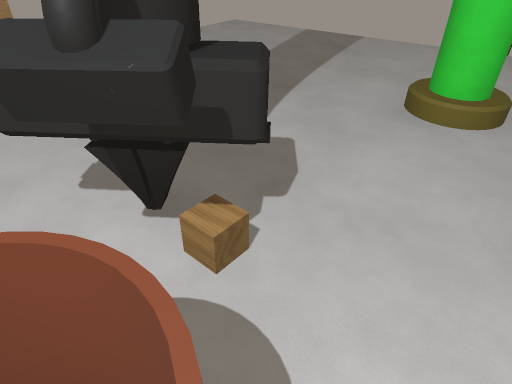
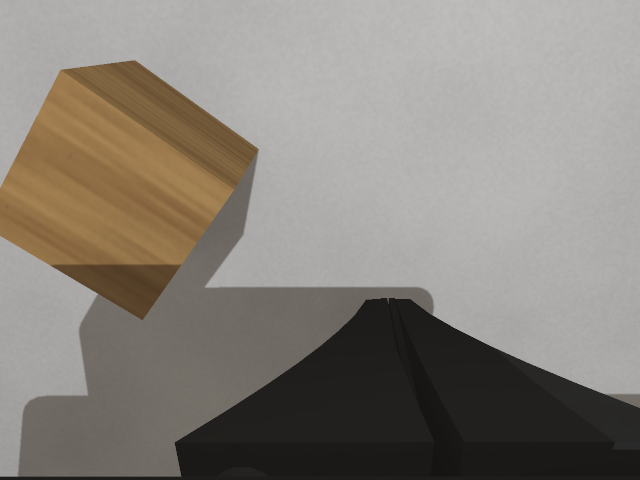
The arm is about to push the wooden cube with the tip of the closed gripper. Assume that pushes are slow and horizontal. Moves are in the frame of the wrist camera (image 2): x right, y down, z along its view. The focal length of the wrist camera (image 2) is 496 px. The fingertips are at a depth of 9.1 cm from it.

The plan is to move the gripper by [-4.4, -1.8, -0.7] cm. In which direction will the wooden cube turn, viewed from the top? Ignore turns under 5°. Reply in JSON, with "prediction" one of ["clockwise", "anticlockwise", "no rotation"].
{"prediction": "clockwise"}

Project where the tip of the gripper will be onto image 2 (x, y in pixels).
[129, 228]

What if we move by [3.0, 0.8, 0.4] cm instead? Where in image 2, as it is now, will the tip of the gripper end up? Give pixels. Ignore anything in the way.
[541, 368]

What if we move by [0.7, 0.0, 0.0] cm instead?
[424, 328]
